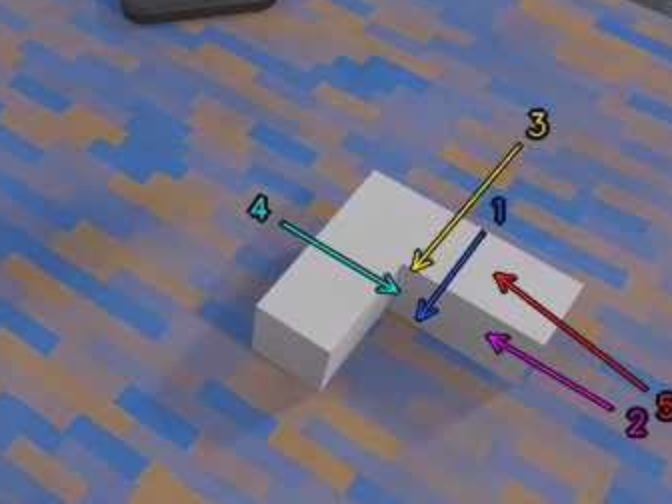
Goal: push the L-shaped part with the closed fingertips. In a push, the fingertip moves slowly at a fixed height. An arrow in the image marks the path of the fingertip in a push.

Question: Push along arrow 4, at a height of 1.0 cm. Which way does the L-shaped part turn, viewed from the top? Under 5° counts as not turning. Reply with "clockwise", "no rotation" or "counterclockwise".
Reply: no rotation
